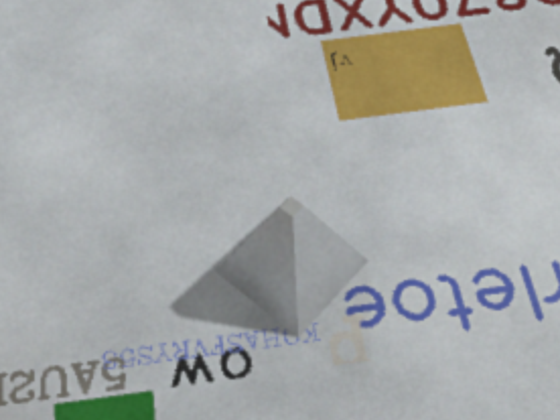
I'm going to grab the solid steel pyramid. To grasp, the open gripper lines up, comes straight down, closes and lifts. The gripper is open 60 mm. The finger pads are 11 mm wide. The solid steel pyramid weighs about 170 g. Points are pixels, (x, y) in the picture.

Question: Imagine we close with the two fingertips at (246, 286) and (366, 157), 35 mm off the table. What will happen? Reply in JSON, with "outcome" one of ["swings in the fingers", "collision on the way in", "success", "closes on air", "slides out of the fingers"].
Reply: {"outcome": "success"}
